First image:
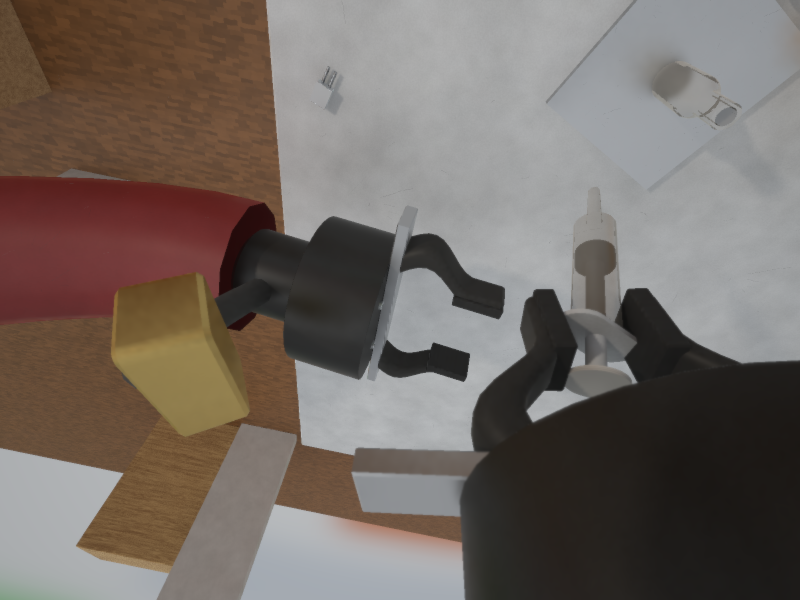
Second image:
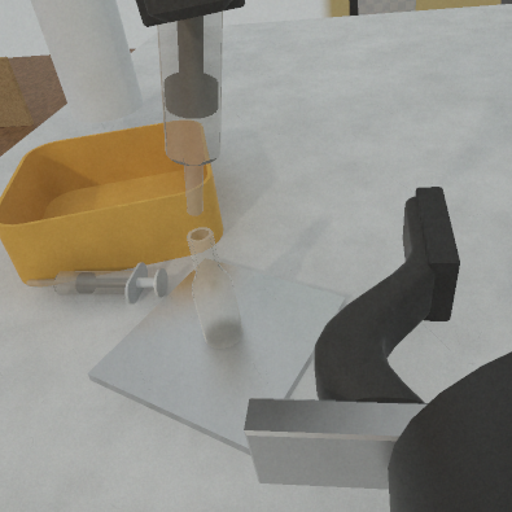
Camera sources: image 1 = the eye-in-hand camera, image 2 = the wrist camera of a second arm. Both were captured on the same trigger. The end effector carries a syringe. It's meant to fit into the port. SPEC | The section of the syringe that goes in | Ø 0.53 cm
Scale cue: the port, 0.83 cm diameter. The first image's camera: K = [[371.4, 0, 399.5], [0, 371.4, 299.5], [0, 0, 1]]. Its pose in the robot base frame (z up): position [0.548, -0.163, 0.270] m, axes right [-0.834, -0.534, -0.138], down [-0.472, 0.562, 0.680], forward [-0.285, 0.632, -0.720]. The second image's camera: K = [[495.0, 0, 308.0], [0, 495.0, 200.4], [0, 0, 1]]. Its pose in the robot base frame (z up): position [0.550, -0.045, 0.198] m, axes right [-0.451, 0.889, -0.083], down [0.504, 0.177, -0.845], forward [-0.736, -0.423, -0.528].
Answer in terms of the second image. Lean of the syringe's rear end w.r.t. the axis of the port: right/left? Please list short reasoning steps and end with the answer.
Leading end at x=195, y=211
50 mm back along its center line: x=190, y=45
If it were straight, that would be at x=152, y=35
The difference has a component of 34.2 px right
At about 4.41 px/mm, that's 34.2 / 4.41 = 7.8 mm
Its rear end leans asin(7.8 / 50) = 9° that way, so its leading end points left
Final answer: right
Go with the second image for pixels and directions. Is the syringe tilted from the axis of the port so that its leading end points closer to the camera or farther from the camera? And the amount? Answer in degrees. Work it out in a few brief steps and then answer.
If it were straight, the syringe would be seen about 59° from end-on
It's seen about 49° from end-on
Its rear end leans 59 - 49 = 10° closer to the camera, so its leading end points farther from the camera
Final answer: farther, 10°
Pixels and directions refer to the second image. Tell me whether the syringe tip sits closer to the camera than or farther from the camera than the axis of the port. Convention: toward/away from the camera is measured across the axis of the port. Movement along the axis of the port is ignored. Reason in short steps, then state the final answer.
The second image: leading end at x=195, y=211, port at x=199, y=234
The first image: leading end at x=593, y=191, port at x=725, y=116
Let g be the gap along the axis, d the offset away from the second image's camera, and s the offset to the right in the second image
s ≈ 0.4 mm
In the second image it looks 7.0 mm out along the axis: 0.83 g + 0.55 d = 7.0
In the first image it looks 40.4 mm across the axis (down is positive): -0.6 d + 0.8 s = 40.4
Solving: g = 52.7 mm, d = -66.8 mm
Final answer: closer
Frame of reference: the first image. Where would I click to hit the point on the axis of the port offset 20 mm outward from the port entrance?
x=749, y=132
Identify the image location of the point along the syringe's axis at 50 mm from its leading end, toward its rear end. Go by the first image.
x=595, y=286
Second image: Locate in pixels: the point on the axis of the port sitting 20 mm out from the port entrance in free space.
x=190, y=197
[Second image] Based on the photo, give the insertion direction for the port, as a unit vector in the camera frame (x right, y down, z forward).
[0.08, 0.85, 0.53]
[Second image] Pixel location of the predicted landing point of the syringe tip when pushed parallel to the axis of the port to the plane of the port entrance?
x=226, y=338
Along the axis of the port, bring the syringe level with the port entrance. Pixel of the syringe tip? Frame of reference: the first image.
x=569, y=142
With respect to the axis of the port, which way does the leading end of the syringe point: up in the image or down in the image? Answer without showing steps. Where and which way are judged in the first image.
up
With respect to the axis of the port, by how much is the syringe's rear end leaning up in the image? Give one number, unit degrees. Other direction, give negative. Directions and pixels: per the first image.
-11
